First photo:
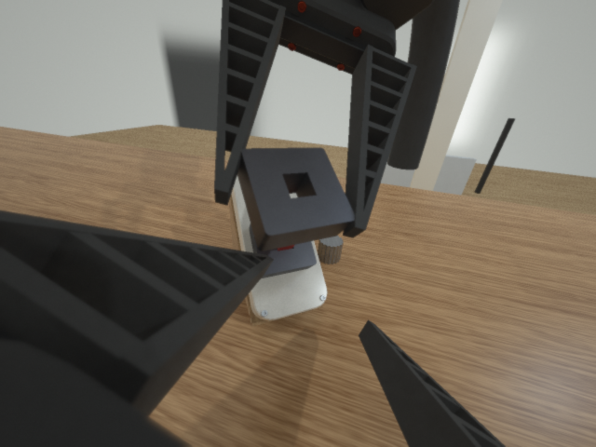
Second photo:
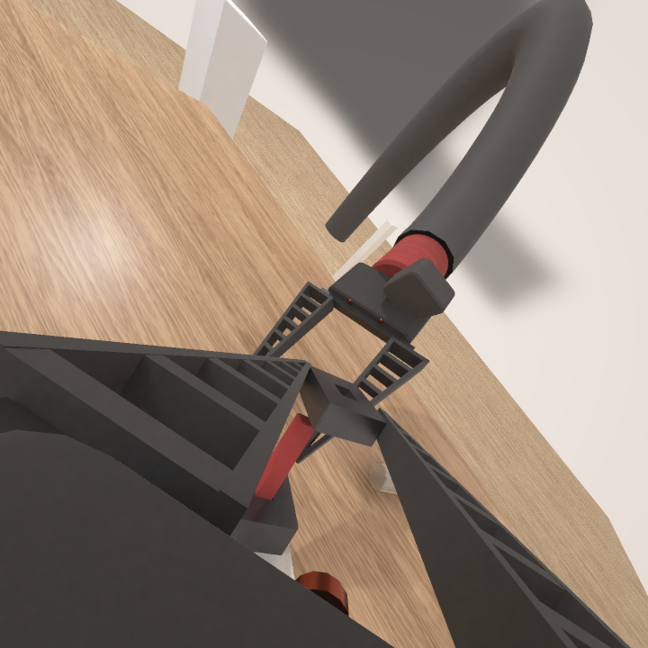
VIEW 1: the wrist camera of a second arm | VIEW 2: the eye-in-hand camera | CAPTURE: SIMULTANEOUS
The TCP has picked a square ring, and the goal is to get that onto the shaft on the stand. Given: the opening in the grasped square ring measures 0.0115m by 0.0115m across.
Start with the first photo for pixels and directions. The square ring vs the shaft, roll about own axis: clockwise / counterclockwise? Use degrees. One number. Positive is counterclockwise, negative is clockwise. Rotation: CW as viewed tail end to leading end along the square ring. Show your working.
Across its leading end, its midline runs from [246, 210] to [324, 200]
Matched to the shaft, that would run from [246, 207] to [325, 202]
So it's rolled about 3° counterclockwise
Answer: 3
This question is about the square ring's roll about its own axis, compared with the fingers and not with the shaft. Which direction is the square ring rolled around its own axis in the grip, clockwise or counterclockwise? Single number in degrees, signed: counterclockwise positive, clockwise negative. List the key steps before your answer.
Across its leading end, its midline runs from [246, 210] to [324, 200]
Square in the fingers, that would run from [246, 192] to [327, 216]
So it's rolled about 26° counterclockwise
Answer: 26
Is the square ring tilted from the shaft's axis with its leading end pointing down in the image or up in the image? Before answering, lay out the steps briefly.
Leading end at [288, 204]
10 mm back along its center line: [295, 192]
If it were straight, that would be at [294, 194]
The difference has a component of 2.2 px up in the image
At about 2.1 px/mm, that's 2.2 / 2.1 = 1.0 mm
Its tail end leans asin(1.0 / 10) = 6° that way, so its leading end points down in the image
Answer: down
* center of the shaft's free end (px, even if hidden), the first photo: [305, 215]
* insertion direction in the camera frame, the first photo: [-0.28, 0.36, 0.89]
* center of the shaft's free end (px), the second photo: [307, 419]
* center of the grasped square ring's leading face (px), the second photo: [331, 414]
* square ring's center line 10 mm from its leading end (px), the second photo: [340, 400]
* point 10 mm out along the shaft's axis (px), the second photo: [316, 404]
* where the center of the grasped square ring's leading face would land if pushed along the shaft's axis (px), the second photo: [323, 428]
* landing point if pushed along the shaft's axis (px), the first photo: [283, 213]
